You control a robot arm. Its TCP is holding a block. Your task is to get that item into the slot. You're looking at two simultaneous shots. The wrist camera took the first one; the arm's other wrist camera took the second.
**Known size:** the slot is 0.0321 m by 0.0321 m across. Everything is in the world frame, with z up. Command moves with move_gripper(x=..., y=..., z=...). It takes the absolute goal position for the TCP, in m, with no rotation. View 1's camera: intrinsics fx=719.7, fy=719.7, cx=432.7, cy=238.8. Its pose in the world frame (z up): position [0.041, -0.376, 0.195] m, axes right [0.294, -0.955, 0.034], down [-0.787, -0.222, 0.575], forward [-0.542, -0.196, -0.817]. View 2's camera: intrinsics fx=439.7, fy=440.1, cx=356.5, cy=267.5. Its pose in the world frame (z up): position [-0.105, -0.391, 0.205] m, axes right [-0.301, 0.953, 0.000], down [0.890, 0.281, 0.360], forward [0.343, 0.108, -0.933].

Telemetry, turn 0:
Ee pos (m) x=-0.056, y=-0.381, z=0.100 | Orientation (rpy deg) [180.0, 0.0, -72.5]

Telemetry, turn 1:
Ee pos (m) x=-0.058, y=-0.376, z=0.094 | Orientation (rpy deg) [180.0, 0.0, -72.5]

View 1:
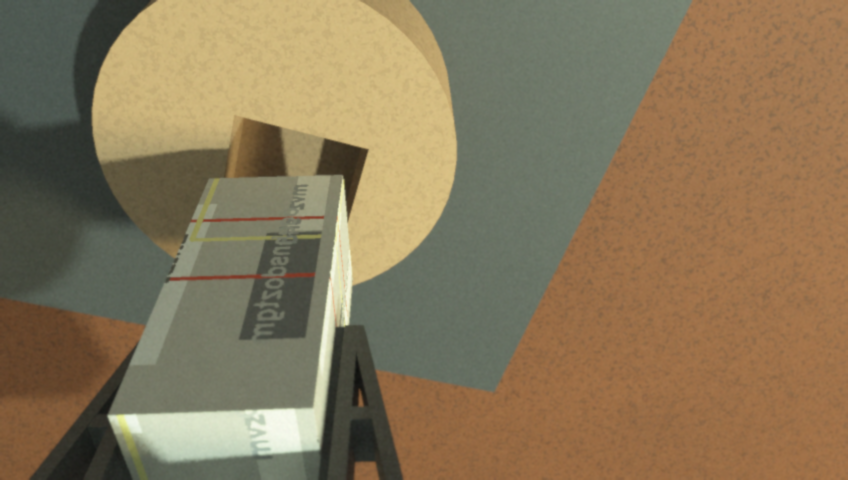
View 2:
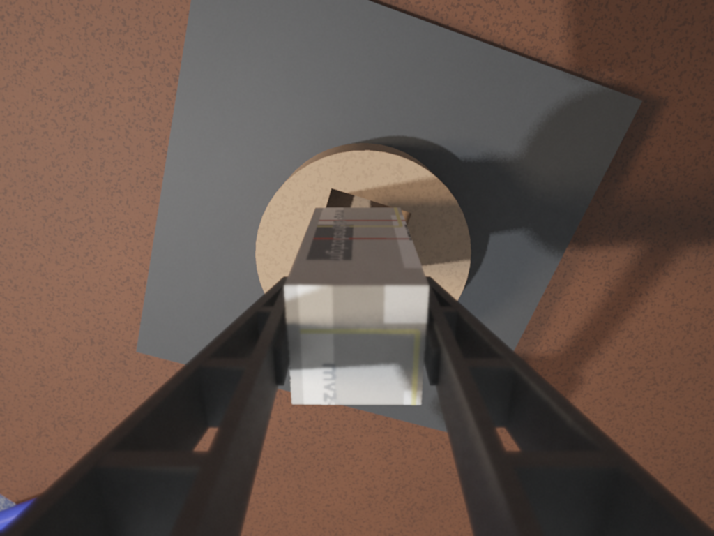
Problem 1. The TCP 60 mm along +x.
move_gripper(x=0.002, y=-0.376, z=0.094)

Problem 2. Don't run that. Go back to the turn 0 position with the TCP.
move_gripper(x=-0.056, y=-0.381, z=0.100)

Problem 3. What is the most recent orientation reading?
[180.0, 0.0, -72.5]
